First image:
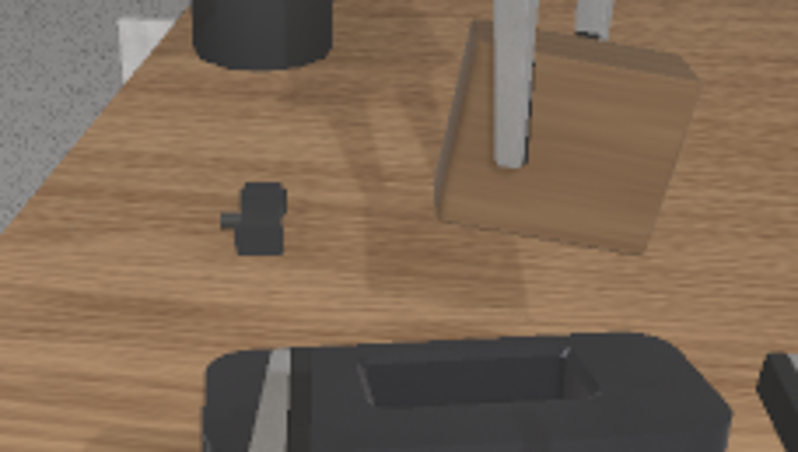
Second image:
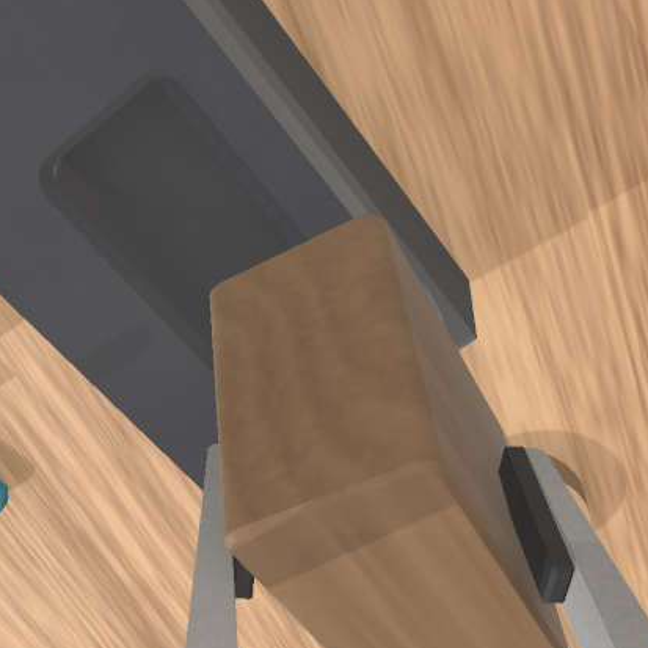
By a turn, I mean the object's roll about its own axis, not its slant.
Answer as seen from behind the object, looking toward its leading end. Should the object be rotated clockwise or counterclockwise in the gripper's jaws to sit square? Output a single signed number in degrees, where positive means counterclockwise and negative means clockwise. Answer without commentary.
-32

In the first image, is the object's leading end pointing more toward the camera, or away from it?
away

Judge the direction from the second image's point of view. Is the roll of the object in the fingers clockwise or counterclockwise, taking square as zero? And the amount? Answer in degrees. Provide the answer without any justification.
32° counterclockwise

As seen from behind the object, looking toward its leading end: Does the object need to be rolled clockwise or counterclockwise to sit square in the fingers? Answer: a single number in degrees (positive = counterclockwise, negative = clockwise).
-32
